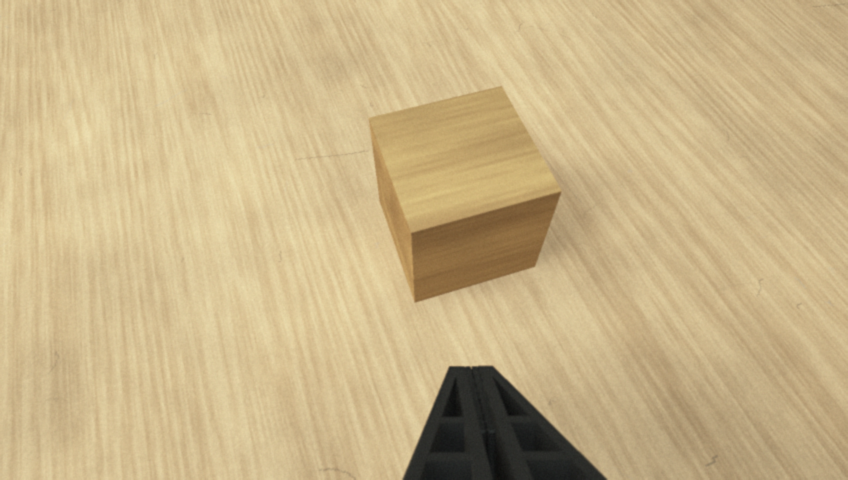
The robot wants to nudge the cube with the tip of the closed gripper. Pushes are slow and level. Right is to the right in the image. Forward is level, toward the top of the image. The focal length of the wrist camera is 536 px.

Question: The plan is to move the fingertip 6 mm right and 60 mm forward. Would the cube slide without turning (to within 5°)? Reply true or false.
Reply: false

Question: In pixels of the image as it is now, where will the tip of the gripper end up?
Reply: (482, 173)

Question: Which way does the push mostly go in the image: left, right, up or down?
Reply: up
